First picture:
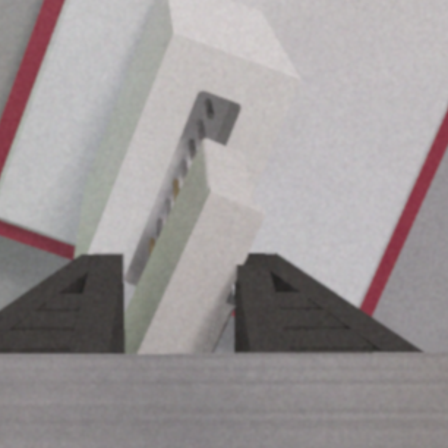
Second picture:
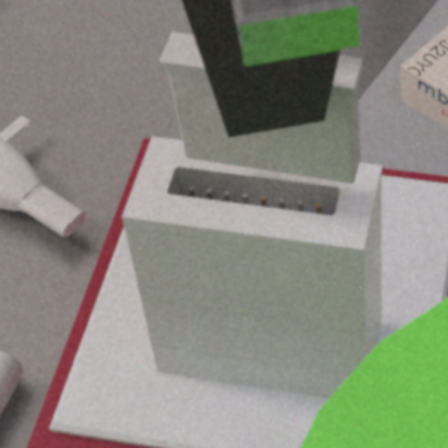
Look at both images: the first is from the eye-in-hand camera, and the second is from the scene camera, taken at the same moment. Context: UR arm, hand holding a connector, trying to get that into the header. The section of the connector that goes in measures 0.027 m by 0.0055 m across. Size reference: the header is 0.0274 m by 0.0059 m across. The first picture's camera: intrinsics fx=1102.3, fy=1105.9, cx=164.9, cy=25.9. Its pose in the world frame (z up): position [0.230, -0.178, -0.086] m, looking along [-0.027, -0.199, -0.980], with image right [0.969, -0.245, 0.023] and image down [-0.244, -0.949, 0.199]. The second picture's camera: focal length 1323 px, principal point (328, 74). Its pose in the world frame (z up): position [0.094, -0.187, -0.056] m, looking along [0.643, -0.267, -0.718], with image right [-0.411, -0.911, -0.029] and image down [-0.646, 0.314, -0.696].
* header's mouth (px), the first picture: (182, 194)
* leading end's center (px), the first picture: (179, 244)
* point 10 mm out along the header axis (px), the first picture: (185, 224)
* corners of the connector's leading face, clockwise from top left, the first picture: (203, 136), (245, 154), (156, 348), (115, 332)
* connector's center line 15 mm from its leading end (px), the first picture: (180, 296)
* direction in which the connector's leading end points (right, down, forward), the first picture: [0.01, -0.18, 0.98]
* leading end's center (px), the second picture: (272, 158)
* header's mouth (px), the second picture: (253, 190)
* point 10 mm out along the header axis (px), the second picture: (249, 149)
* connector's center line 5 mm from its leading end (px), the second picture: (270, 137)
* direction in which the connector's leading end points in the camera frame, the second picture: [0.05, 0.67, 0.74]
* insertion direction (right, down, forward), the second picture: [0.03, 0.70, 0.72]
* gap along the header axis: 0.0078 m
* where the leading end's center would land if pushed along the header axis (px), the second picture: (275, 190)
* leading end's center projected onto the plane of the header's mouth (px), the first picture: (177, 220)
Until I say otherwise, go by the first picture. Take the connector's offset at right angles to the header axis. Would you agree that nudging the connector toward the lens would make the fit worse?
No
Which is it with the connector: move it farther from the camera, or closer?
Move it closer to the camera, 3.4 mm.
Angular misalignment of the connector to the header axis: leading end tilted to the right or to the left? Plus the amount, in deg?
2 degrees right
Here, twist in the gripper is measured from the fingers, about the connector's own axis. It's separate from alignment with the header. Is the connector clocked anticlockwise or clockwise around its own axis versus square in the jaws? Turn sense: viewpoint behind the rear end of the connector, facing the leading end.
clockwise
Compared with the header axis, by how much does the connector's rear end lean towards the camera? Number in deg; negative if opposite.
1
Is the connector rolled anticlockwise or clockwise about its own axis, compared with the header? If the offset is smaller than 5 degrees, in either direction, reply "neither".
neither
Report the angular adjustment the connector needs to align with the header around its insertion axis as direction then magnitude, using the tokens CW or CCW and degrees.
CCW 2
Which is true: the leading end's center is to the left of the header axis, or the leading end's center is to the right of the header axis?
left
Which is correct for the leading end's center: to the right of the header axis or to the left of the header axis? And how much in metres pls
0.0009 m left
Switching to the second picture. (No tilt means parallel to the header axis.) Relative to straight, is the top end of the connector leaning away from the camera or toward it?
It leans 2 degrees toward the camera.
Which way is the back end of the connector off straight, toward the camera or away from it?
Toward the camera, by 2°.
